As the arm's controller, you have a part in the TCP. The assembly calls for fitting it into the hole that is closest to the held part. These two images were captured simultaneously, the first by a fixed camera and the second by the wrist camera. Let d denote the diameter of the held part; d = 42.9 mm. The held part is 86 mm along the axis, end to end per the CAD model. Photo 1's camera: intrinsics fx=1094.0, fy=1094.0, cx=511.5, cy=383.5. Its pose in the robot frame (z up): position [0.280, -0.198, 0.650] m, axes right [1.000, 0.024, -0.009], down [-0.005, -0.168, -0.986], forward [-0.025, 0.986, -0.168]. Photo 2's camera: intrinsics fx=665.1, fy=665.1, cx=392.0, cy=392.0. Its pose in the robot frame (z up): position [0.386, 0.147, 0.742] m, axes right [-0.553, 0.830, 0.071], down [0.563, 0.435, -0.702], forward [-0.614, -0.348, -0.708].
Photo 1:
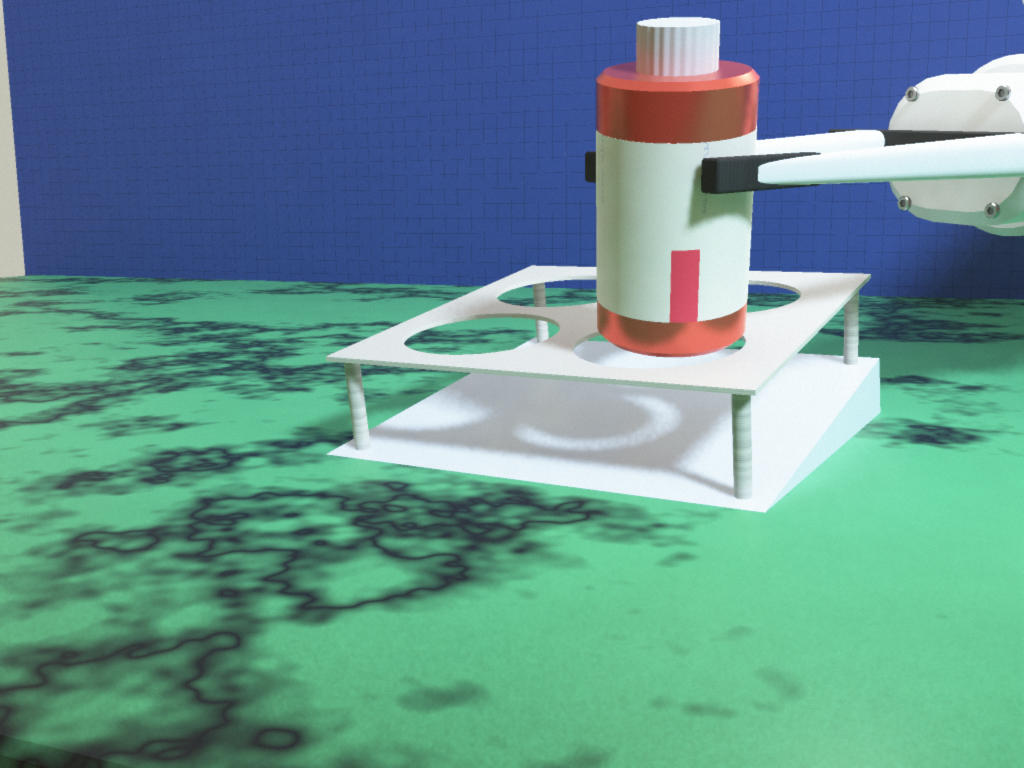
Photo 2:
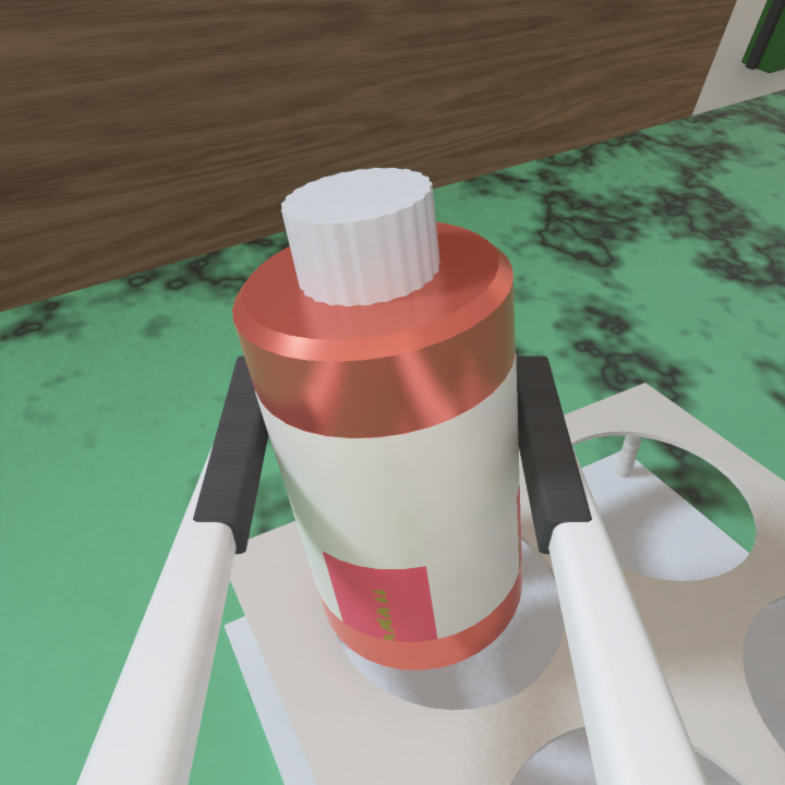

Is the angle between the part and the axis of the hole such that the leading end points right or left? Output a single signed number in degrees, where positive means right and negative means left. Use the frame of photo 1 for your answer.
-3
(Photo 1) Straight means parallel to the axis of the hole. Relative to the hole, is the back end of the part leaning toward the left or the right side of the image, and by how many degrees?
Toward the right side, 3 degrees
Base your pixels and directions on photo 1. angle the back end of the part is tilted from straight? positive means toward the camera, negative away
+7°
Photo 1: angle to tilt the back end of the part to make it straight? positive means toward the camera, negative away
-7°
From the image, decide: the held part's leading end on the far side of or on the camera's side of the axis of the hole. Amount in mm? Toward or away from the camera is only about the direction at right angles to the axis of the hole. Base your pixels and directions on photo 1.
Camera's side, 4.2 mm
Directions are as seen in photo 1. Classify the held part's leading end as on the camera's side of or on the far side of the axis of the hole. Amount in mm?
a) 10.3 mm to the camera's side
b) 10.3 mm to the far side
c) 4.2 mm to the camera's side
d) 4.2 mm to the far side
c
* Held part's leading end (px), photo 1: [670, 331]
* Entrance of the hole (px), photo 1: [658, 343]
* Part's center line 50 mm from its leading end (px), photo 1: [674, 161]
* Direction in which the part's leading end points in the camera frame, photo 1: [0.04, 0.91, 0.41]
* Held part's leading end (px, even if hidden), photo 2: [421, 583]
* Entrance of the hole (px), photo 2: [446, 595]
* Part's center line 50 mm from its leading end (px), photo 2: [390, 399]
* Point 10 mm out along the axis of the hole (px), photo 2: [448, 566]
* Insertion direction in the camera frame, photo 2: [0.00, 0.79, 0.61]
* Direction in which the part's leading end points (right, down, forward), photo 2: [0.13, 0.80, 0.58]
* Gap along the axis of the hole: 4.6 mm
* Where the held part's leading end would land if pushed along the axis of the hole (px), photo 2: [421, 596]
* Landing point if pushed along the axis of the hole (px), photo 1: [671, 346]
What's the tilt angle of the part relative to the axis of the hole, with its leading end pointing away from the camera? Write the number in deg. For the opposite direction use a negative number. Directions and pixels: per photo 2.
-1
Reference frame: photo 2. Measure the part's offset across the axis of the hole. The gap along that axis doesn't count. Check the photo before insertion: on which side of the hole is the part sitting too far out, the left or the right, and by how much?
The left, 5.5 mm
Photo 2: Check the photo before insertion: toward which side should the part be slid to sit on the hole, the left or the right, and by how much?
The right, 5.5 mm
